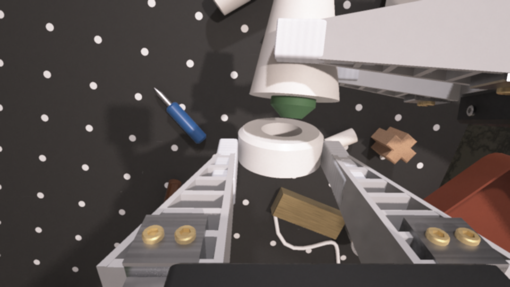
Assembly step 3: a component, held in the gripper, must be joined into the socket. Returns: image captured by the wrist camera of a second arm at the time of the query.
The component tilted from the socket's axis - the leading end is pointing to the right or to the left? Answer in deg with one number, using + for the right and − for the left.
-1
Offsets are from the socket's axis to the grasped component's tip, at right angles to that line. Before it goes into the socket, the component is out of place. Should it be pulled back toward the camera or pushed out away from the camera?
Pushed out
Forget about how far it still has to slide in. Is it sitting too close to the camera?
Yes
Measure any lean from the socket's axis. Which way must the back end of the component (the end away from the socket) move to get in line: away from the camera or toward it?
Toward it
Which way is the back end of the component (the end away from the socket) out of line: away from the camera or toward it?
Away from the camera
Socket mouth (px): (281, 129)
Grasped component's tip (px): (291, 118)
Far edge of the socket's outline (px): (282, 123)
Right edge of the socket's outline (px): (302, 130)
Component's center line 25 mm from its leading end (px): (297, 62)
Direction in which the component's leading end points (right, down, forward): [-0.09, 0.99, 0.10]
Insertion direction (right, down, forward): [-0.03, 0.92, 0.39]
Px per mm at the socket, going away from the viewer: 0.7
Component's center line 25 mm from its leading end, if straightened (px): (296, 61)
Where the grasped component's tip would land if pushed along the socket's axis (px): (289, 136)
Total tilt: 17 degrees
